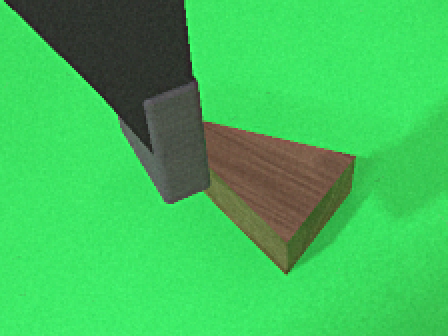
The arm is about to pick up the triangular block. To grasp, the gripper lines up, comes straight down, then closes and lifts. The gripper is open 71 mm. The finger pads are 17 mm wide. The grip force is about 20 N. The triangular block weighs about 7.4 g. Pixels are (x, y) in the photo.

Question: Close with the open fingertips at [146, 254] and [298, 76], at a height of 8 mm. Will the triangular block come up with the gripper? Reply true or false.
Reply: true
